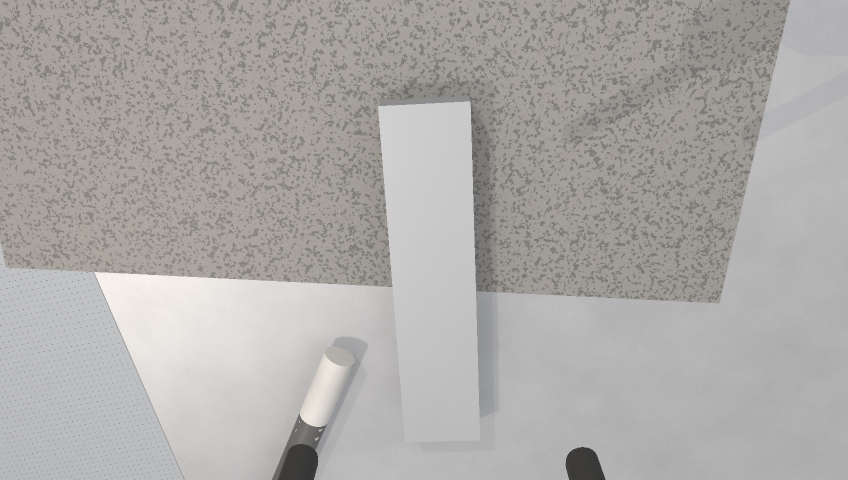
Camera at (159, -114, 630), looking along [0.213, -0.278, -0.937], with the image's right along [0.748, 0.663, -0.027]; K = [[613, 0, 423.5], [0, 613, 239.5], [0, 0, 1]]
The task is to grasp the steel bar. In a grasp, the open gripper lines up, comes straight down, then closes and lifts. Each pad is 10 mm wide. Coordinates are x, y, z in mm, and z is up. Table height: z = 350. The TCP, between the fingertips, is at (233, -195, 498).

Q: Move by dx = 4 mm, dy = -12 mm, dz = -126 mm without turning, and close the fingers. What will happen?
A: The fingers miss it, and close on air.

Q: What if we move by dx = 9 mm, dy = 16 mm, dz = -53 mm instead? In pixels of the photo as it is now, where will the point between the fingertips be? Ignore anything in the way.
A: (492, 337)

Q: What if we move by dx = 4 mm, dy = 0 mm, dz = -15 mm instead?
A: (451, 430)

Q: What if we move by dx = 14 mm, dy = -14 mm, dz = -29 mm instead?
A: (443, 447)
